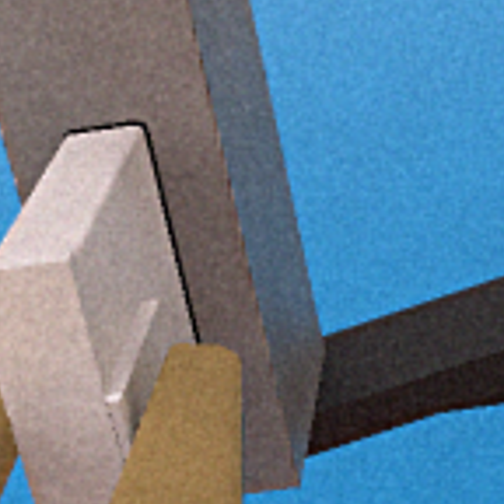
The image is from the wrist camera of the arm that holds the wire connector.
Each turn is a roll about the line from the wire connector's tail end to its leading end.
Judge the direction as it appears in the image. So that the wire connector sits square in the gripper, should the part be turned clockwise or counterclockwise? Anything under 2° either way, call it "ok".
Clockwise

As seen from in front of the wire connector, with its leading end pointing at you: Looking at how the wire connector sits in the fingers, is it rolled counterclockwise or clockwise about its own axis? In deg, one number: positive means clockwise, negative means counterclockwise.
+10

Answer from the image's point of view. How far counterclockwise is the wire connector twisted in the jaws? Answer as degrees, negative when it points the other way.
+10

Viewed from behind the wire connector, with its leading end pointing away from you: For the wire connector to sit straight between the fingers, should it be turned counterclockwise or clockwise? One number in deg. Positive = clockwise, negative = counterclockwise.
+10
